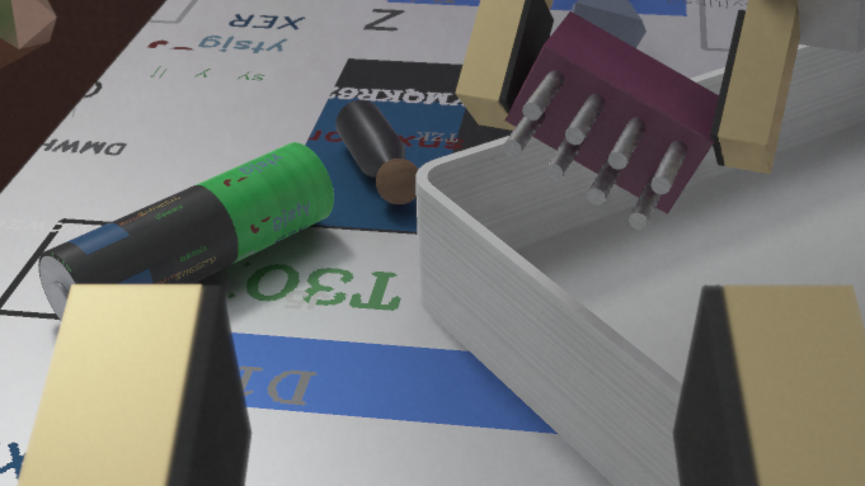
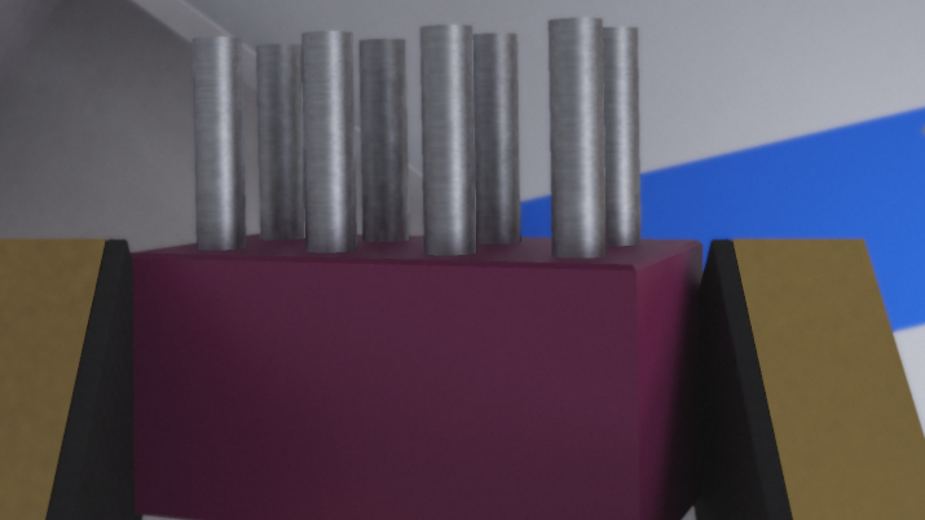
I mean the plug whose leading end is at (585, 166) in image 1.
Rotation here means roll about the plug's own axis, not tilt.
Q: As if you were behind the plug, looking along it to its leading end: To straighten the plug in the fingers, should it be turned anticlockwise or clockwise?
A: clockwise

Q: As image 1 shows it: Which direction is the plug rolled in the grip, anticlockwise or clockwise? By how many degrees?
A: 24 degrees clockwise

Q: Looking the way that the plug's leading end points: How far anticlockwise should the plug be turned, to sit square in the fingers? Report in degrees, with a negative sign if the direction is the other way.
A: -24
